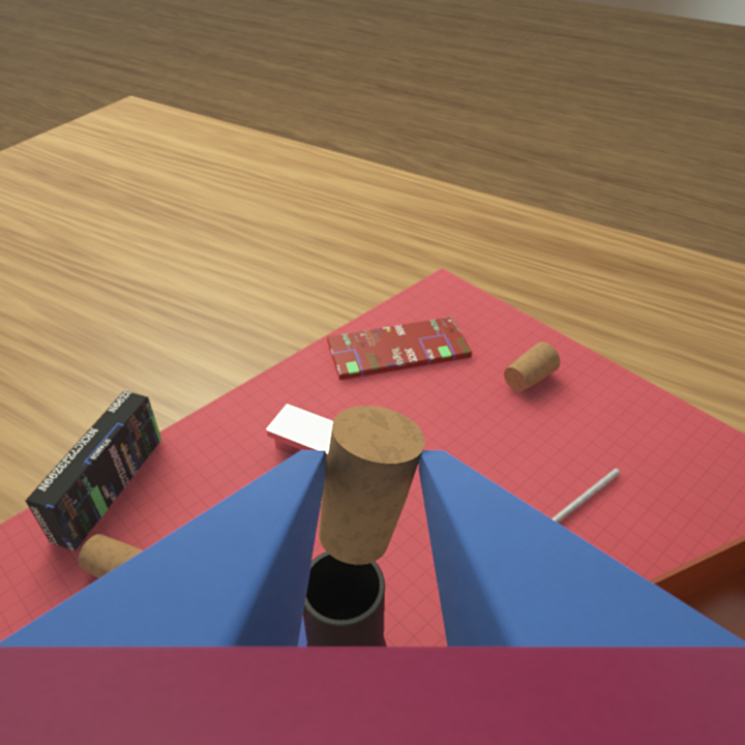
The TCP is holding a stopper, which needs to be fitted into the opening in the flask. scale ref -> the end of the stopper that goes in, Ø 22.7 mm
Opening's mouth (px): (342, 584)
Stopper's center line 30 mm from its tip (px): (373, 454)
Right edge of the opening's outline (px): (379, 582)
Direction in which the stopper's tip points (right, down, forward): [-0.19, 0.84, 0.50]
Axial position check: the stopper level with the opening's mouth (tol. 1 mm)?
No
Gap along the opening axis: 25.4 mm
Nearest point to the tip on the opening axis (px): (339, 538)
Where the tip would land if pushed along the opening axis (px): (355, 583)
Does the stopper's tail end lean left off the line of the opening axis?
No
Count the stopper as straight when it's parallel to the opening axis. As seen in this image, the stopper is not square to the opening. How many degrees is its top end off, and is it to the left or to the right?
12 degrees, to the right
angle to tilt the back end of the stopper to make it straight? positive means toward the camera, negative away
+11°
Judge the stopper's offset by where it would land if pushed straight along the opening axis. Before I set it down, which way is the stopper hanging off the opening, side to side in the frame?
Right
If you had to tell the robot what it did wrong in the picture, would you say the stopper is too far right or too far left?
I'd say it's too far right.
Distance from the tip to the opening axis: 4.0 mm
